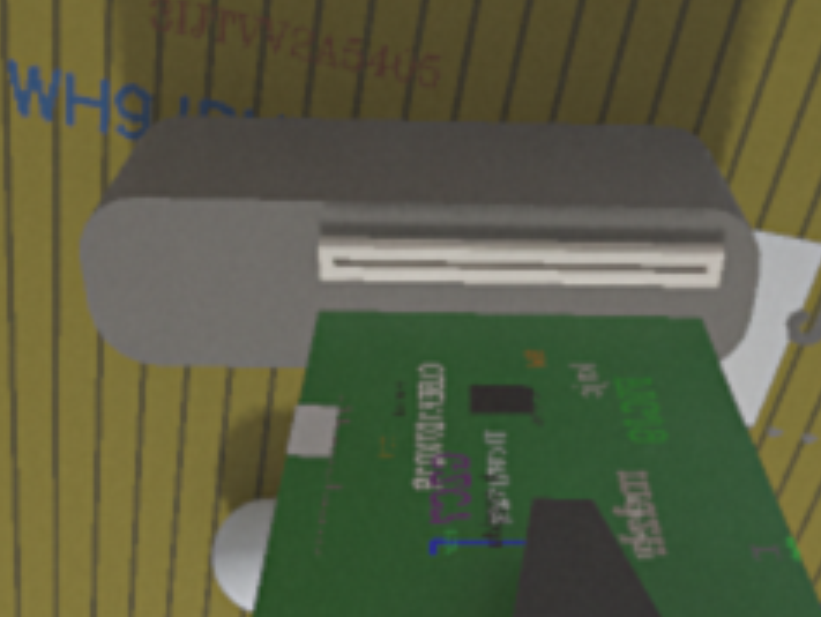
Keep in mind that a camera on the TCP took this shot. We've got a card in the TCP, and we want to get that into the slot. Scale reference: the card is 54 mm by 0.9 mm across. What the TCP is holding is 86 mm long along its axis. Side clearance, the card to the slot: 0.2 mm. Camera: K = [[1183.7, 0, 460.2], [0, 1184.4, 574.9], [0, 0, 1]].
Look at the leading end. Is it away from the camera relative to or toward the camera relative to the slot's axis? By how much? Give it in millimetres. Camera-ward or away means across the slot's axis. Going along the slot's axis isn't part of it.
3.4 mm away
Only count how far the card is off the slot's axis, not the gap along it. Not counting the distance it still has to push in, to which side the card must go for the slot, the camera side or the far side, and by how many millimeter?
To the camera side, 3.4 mm.
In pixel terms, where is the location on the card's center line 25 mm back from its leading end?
[518, 398]
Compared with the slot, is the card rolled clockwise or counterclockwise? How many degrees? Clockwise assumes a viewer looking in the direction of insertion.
0°
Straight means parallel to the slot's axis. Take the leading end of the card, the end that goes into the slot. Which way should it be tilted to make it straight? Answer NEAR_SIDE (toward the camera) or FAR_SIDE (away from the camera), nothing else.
NEAR_SIDE
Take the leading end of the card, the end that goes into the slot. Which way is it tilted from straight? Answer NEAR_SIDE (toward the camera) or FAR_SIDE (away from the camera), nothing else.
FAR_SIDE
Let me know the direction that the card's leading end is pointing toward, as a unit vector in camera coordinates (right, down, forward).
[-0.01, -0.59, 0.81]
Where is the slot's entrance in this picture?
[521, 266]
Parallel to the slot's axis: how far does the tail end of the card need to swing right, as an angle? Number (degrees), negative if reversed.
0
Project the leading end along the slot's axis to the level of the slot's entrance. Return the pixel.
[507, 290]
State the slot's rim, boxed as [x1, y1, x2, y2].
[340, 258, 701, 273]
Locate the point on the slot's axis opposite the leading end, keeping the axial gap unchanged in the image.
[524, 290]
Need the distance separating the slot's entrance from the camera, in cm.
17.7 cm
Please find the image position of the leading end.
[510, 315]
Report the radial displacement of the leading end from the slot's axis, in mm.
4.2
